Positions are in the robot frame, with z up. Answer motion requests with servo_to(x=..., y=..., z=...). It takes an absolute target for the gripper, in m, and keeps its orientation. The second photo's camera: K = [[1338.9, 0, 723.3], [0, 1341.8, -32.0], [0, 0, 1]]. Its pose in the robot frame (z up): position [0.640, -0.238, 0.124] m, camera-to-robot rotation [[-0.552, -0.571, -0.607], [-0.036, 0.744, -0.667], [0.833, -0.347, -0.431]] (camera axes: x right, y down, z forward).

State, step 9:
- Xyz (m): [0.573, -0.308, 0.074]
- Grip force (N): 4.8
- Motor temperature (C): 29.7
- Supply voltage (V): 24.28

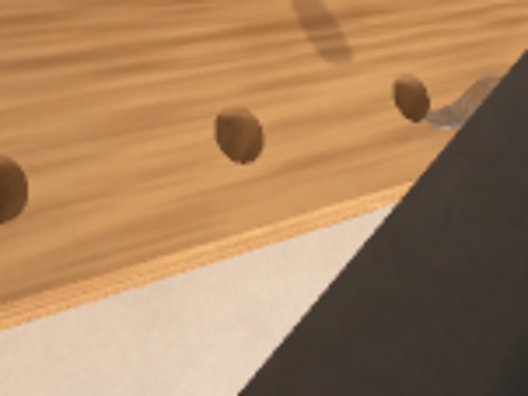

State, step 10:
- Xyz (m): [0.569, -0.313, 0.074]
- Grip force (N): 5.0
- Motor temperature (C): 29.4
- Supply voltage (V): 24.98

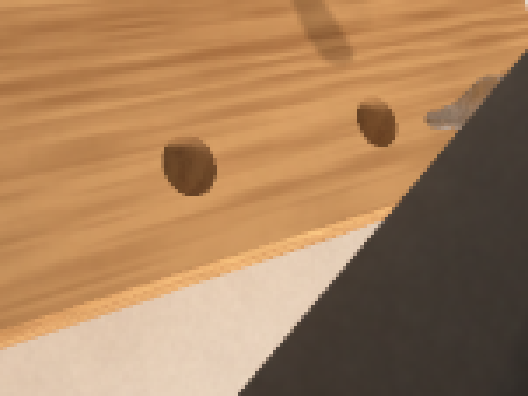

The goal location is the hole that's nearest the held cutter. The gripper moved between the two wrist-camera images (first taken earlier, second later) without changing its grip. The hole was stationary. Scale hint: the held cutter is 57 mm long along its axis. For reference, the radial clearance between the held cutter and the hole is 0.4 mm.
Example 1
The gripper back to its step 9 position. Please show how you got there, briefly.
Now at [0.569, -0.313, 0.074]
Move by [0.004, 0.005, 0.000]
x: 0.569 + 0.004 = 0.573
y: -0.313 + 0.005 = -0.308
z: 0.074 + 0.000 = 0.074
Answer: servo_to(x=0.573, y=-0.308, z=0.074)
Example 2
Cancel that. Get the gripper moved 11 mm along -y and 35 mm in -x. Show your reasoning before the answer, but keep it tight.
Now at [0.569, -0.313, 0.074]
Move by [-0.035, -0.011, 0.000]
x: 0.569 - 0.035 = 0.534
y: -0.313 - 0.011 = -0.324
z: 0.074 + 0.000 = 0.074
Answer: servo_to(x=0.534, y=-0.324, z=0.074)
